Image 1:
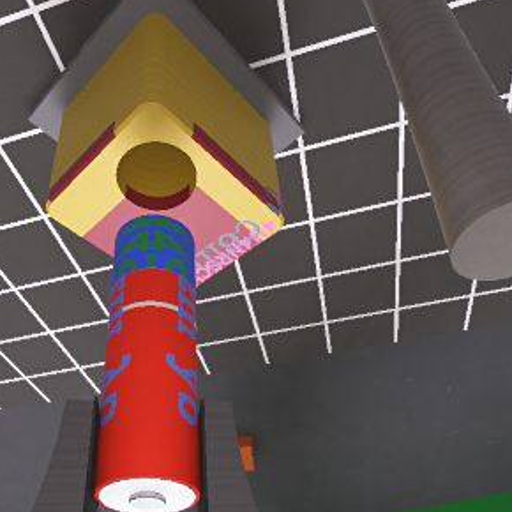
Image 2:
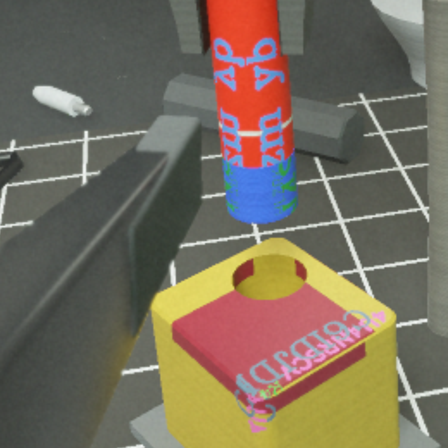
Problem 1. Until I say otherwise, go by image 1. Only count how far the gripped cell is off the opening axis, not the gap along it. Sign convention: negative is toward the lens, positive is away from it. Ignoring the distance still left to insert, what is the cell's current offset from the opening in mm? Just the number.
1.0
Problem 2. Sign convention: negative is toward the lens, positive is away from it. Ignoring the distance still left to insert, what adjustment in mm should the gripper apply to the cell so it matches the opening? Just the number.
-1.0
